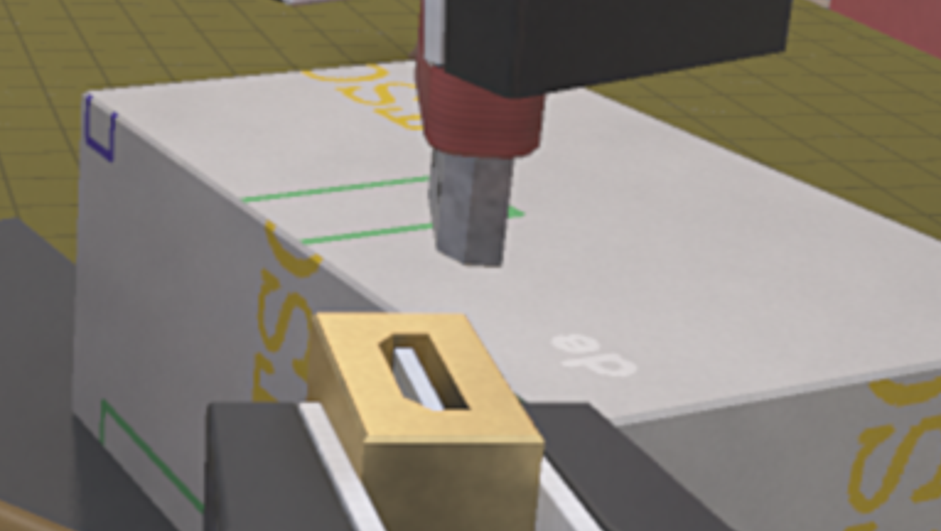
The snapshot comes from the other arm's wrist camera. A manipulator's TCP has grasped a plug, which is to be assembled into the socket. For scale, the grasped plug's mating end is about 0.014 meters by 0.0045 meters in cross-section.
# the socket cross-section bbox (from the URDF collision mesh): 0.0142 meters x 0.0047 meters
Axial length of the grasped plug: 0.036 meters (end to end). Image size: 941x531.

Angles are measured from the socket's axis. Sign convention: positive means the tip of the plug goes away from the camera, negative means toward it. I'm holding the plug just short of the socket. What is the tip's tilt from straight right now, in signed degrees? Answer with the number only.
4.1
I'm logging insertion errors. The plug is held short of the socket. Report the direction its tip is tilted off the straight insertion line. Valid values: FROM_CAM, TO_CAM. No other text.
FROM_CAM
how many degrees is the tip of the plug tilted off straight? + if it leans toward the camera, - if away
-4.1°
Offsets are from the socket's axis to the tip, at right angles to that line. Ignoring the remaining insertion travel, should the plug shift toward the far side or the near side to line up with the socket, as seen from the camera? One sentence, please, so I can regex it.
It should shift toward the far side.
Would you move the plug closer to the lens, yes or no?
No
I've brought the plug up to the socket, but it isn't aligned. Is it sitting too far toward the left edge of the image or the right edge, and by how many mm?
The right edge, 2.3 mm
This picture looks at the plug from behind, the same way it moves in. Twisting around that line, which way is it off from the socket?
Clockwise.
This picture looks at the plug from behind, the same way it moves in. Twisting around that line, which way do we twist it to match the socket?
Counterclockwise.
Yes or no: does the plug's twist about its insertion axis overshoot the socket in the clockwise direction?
Yes
